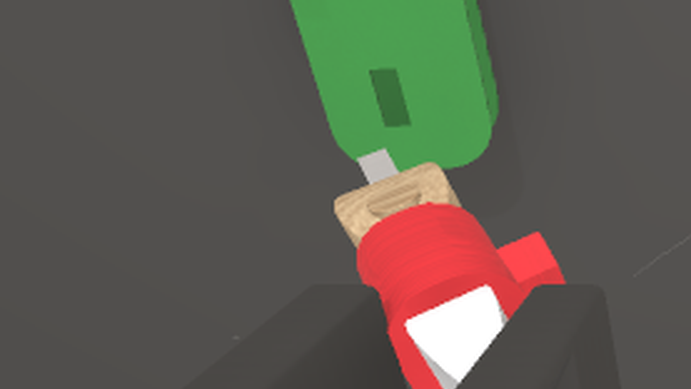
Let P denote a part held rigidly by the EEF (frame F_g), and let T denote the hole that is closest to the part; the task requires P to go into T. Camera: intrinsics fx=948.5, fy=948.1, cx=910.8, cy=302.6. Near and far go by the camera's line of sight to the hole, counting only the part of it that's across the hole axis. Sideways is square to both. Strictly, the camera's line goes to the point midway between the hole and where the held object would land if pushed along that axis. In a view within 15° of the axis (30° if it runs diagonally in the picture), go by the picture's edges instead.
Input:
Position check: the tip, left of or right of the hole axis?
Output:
right

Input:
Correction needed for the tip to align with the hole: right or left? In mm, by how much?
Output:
6 mm left

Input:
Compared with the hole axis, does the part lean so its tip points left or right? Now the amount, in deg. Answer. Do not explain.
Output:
17 degrees left

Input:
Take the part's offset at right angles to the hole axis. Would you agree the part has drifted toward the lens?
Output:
No

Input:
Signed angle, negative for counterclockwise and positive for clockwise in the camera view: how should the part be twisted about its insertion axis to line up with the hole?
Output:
11°

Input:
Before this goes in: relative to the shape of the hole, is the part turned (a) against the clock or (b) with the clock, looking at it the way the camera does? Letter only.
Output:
a

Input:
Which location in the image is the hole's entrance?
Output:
(390, 98)

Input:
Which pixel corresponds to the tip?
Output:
(386, 180)

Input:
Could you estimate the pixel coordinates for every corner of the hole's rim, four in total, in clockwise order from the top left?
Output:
(368, 69), (395, 68), (411, 125), (385, 127)

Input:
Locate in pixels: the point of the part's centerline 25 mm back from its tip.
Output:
(419, 242)

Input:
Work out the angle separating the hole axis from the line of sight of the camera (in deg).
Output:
21

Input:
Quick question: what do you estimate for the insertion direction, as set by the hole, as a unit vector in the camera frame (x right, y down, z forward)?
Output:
[-0.26, -0.49, 0.83]

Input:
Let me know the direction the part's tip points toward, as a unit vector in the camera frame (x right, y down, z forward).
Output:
[-0.57, -0.47, 0.68]

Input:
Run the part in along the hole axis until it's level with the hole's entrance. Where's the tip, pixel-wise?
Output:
(416, 122)
